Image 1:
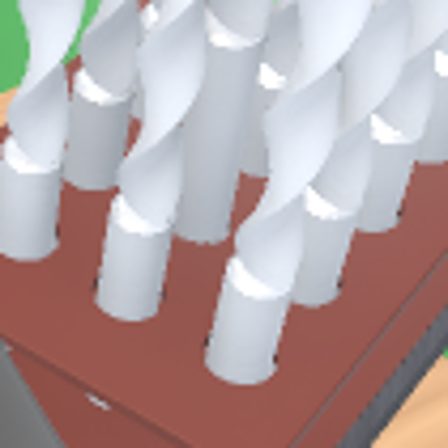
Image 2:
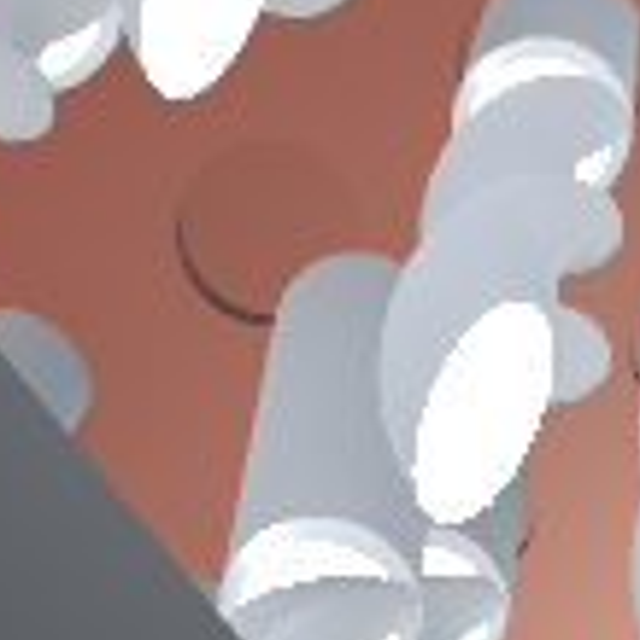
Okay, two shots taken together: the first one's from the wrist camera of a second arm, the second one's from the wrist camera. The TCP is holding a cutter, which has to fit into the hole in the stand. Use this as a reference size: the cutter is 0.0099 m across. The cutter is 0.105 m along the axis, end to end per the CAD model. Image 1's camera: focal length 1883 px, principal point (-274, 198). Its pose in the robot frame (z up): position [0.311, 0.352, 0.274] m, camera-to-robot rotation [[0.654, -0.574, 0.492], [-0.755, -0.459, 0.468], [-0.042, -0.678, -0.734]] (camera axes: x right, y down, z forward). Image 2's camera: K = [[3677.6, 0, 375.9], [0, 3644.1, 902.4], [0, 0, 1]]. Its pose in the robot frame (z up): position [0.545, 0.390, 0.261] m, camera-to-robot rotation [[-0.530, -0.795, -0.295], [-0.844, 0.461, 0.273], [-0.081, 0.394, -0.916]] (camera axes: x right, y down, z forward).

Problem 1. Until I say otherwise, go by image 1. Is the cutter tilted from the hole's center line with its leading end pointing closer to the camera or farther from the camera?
Farther
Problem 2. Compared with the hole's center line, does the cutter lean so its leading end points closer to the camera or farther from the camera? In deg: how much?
Farther, 4°
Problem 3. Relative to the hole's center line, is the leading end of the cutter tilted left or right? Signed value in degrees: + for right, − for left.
1
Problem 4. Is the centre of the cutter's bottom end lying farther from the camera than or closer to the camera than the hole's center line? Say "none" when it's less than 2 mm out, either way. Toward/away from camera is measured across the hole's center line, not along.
Closer
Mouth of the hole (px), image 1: (195, 220)
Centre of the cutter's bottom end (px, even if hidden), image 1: (197, 221)
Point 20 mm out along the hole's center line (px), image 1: (213, 136)
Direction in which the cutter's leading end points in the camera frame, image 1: [0.08, 0.63, 0.77]
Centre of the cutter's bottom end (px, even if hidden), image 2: (358, 327)
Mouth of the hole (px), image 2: (270, 234)
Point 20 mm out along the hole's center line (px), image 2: (232, 313)
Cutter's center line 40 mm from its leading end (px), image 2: (326, 567)
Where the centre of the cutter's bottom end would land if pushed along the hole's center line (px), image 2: (368, 298)
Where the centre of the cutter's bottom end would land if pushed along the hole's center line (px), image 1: (190, 251)
